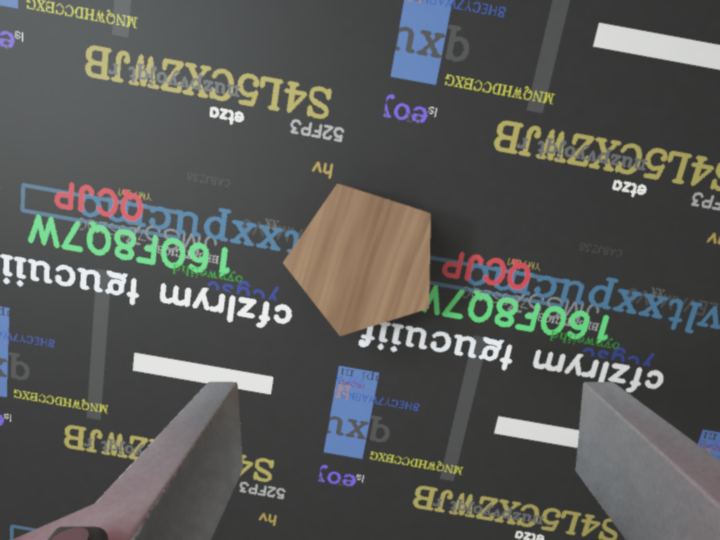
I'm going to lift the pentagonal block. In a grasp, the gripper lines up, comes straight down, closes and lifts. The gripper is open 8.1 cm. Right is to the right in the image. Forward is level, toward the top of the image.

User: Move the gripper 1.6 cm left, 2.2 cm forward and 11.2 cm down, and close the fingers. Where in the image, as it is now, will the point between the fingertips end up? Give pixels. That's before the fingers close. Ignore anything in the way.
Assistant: (355, 260)

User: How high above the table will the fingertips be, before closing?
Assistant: 1.0 cm

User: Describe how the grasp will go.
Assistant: It's held firmly, and lifts cleanly.

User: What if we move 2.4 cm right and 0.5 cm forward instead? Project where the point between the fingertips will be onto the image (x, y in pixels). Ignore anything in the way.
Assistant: (511, 408)

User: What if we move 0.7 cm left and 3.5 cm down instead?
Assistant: (377, 368)
